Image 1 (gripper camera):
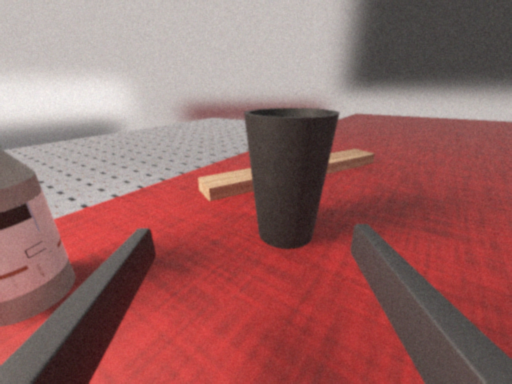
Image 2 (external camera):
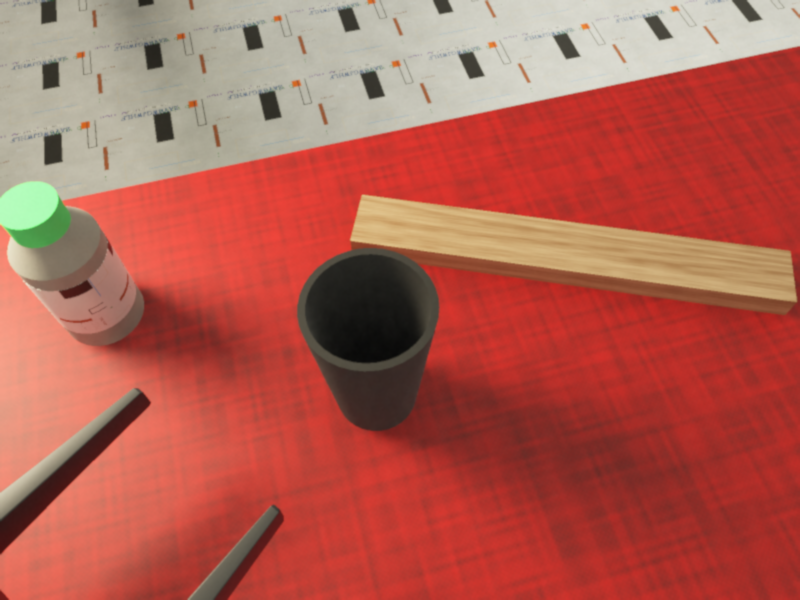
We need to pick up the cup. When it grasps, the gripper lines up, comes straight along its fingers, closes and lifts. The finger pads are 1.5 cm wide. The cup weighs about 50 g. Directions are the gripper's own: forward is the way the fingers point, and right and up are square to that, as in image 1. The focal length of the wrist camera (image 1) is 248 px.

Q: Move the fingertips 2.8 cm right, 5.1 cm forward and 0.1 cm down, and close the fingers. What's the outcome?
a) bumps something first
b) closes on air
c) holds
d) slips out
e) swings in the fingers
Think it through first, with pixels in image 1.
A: Open fingertips: (231, 193) and (367, 190)
Their height above the table: 5.0 cm
Way in: clear.
Between the pads: nothing. They close 0.6 cm short of it.
Answer: b
